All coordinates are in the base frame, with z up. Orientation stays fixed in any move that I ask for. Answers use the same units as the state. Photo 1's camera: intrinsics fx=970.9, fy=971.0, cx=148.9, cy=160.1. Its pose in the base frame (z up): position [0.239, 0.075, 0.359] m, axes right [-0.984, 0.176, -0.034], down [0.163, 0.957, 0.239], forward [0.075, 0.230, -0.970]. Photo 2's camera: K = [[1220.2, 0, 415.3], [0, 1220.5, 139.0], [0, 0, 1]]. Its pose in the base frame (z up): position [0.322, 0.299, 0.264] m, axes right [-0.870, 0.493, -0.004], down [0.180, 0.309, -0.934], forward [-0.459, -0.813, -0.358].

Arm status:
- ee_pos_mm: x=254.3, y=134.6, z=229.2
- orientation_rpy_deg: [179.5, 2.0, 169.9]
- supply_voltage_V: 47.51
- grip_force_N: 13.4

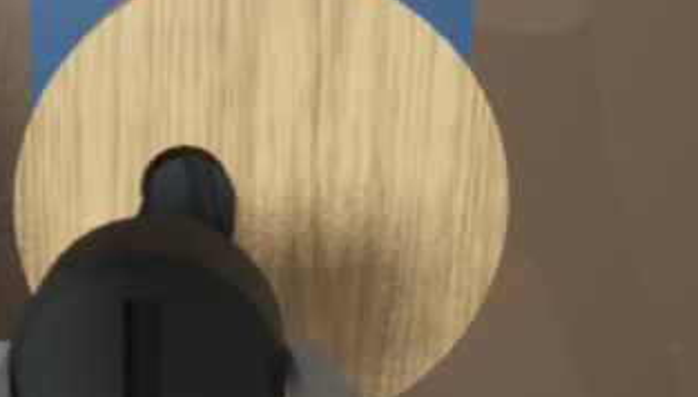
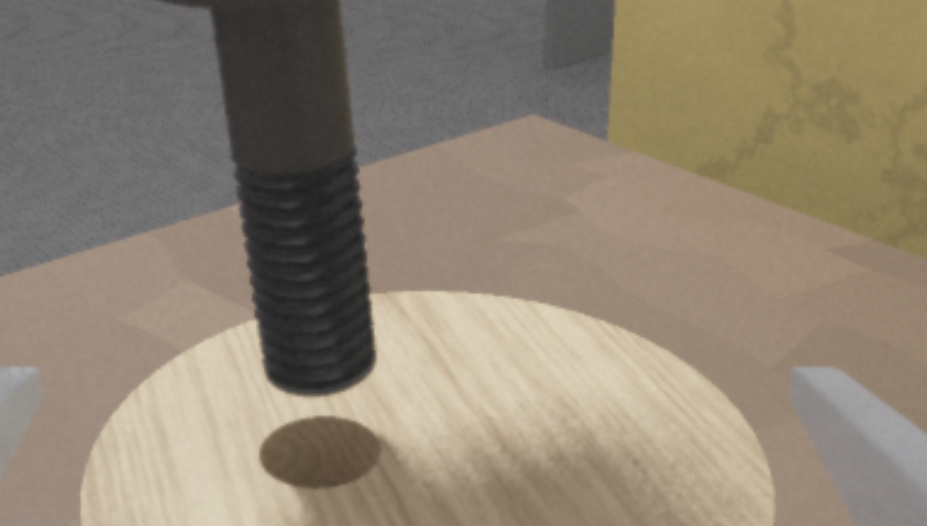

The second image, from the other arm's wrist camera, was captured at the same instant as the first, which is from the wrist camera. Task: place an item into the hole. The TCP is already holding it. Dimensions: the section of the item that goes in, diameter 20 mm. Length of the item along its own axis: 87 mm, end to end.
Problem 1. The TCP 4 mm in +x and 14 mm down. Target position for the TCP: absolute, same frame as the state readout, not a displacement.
x=258.3, y=134.6, z=215.2
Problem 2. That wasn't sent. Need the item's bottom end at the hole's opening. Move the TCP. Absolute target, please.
x=255.9, y=136.5, z=213.7
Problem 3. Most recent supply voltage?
47.51 V
